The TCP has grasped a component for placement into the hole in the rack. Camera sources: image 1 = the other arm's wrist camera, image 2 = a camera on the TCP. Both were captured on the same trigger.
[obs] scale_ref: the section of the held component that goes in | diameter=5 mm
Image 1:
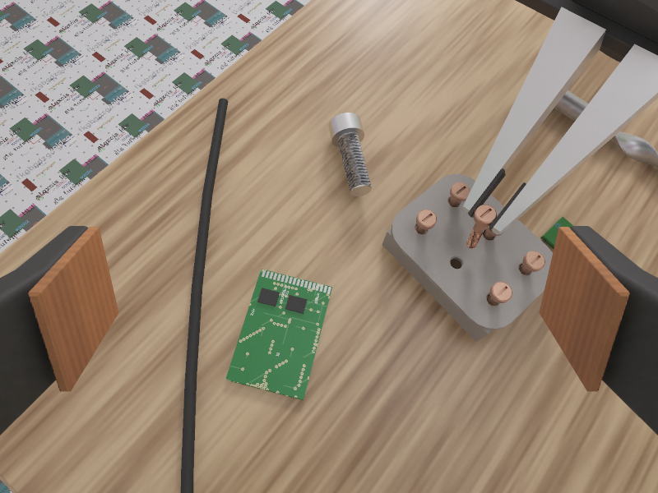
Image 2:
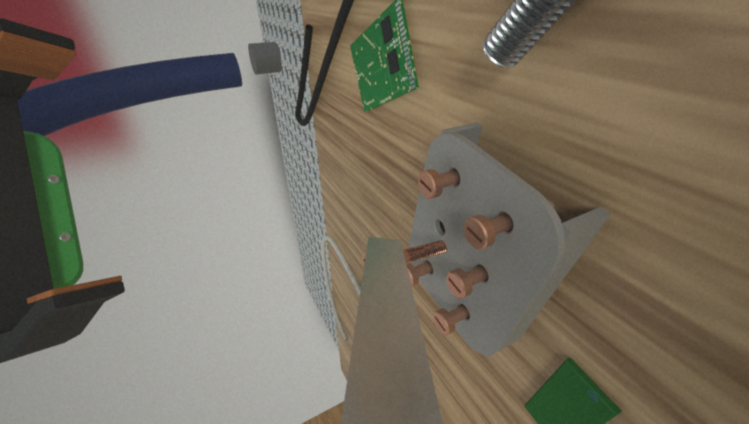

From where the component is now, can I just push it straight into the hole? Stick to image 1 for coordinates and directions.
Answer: No. Swing the component's tail end 6° right and 2° down in the image, pivoting on its tip. Shift the component 6.2 mm left and 7.4 mm down in the image. Then slide it straight in.
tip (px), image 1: (471,244)
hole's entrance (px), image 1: (456,262)
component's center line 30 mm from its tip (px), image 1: (485,213)
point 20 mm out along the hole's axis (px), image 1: (469,246)
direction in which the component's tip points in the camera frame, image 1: [0.03, 0.44, 0.90]
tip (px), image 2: (443,246)
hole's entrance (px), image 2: (439,227)
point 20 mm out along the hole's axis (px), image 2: (394,243)
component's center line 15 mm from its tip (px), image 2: (407,255)
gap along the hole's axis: 5.6 mm
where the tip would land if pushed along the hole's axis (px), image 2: (455,241)
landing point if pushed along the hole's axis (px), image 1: (467,249)
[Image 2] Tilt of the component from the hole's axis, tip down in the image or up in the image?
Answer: down
